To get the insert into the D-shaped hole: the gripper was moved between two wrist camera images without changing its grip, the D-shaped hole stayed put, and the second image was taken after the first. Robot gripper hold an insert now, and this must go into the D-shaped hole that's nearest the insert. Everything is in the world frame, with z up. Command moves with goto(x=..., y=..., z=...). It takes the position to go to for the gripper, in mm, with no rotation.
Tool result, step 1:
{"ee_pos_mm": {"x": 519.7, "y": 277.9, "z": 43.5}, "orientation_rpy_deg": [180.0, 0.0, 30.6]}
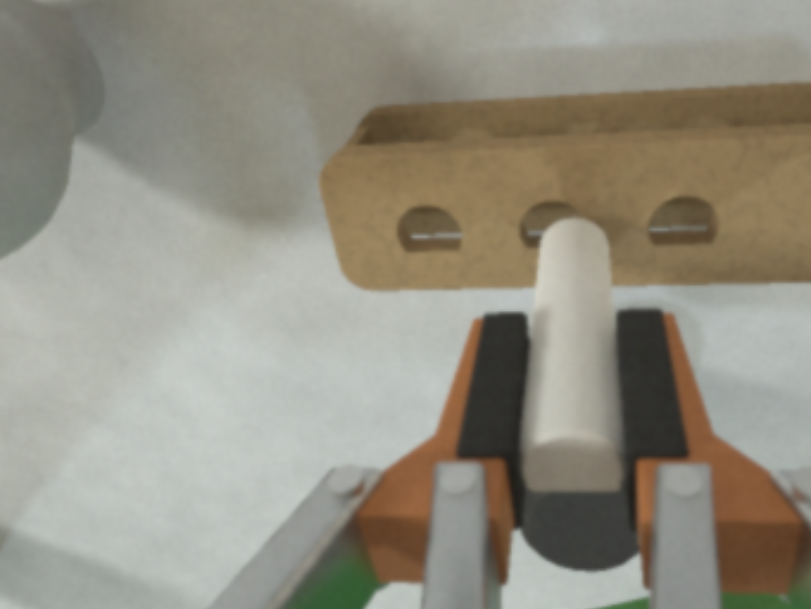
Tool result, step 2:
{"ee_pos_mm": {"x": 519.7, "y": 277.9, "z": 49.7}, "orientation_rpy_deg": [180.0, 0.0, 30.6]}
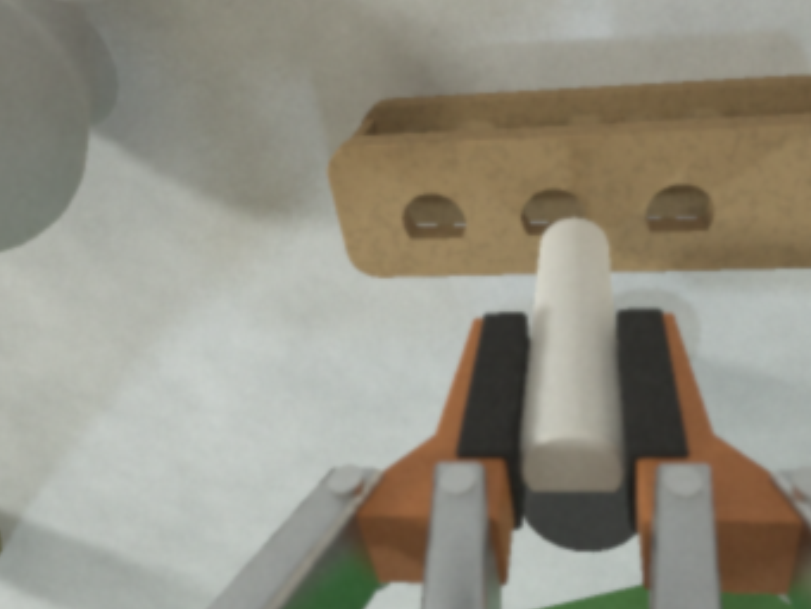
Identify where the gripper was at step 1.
{"x": 519.7, "y": 277.9, "z": 43.5}
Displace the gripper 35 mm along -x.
goto(x=484.7, y=277.9, z=49.7)
